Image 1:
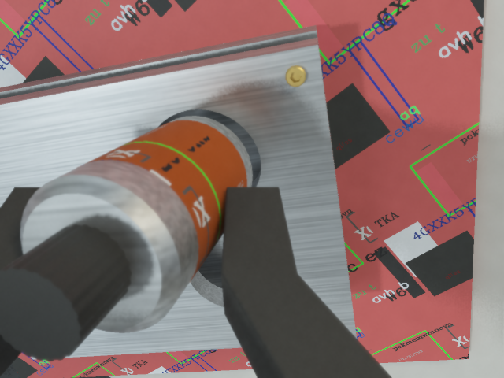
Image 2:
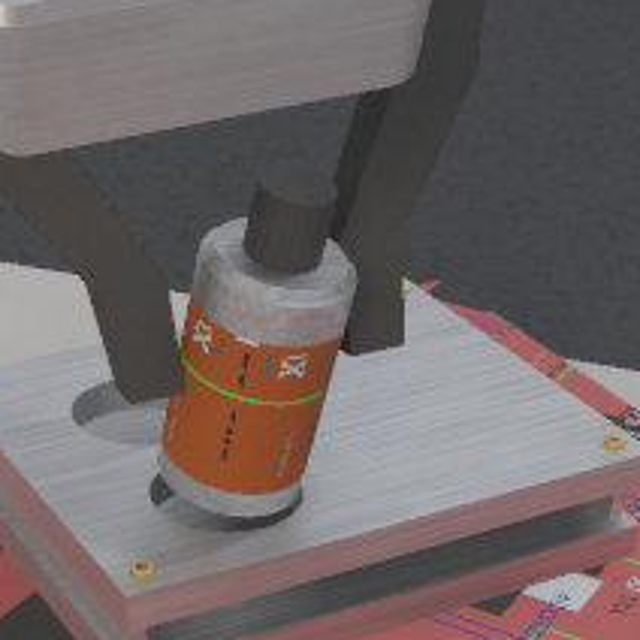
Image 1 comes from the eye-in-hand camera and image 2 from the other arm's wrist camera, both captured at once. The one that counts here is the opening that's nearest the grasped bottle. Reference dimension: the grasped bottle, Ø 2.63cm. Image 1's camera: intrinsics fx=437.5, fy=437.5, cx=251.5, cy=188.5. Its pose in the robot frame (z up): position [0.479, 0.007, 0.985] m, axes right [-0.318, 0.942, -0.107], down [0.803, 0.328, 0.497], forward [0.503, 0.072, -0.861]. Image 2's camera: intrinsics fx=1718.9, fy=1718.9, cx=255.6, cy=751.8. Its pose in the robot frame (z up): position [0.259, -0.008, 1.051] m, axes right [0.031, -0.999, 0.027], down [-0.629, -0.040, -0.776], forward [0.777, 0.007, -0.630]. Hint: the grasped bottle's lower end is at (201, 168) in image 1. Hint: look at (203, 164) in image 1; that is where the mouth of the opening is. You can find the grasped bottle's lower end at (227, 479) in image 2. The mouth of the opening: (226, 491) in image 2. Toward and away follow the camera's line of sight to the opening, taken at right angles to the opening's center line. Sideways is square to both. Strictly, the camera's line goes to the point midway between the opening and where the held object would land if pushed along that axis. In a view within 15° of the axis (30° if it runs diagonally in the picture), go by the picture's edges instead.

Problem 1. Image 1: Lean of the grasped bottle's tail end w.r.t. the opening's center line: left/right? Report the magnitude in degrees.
Left, 11°
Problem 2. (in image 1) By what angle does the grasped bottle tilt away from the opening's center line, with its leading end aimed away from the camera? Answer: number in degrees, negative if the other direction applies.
5
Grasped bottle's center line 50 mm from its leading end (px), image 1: (73, 280)
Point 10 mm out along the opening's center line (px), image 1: (194, 184)
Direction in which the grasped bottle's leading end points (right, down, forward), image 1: [0.24, -0.34, 0.91]
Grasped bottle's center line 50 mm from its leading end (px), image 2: (286, 231)
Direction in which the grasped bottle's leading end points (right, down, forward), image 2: [-0.20, 0.69, 0.70]
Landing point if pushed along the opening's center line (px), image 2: (227, 491)
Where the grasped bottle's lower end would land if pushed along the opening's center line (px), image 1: (203, 164)
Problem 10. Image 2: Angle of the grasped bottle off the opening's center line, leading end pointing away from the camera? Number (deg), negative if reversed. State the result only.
6
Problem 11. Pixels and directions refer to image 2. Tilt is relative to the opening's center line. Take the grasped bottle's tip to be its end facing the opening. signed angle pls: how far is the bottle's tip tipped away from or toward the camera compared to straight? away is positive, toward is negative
+6°
